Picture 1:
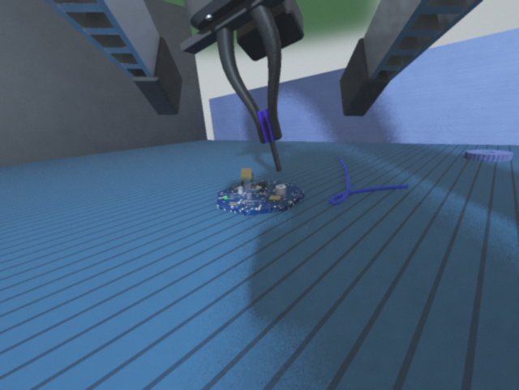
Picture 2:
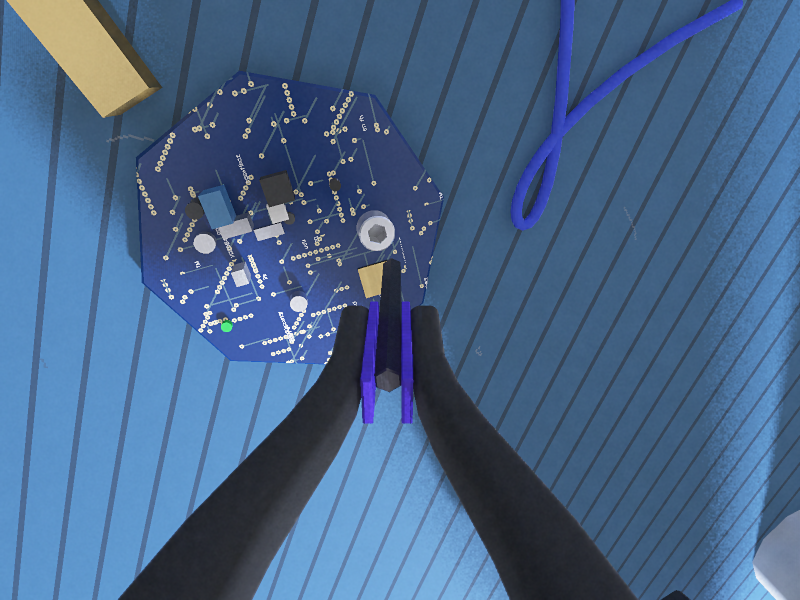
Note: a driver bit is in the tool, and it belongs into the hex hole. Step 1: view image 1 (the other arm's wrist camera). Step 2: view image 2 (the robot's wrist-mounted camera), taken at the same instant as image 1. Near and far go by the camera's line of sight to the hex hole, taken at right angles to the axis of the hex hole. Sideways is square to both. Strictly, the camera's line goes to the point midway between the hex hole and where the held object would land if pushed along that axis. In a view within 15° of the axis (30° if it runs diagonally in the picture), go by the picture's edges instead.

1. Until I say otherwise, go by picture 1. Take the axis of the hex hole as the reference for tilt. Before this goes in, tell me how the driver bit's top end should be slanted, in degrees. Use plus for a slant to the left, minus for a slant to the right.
-11.5°

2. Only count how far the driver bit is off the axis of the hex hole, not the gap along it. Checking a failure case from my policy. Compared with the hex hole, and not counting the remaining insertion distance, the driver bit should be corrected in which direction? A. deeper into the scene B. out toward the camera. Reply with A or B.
A

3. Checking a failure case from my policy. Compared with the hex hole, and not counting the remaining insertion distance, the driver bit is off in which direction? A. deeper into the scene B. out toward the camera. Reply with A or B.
B

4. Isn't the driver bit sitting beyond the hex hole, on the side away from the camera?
No

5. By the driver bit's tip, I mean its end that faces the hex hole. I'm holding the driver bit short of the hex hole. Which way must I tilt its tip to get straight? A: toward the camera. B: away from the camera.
B

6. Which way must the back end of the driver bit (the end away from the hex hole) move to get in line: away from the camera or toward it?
Toward it
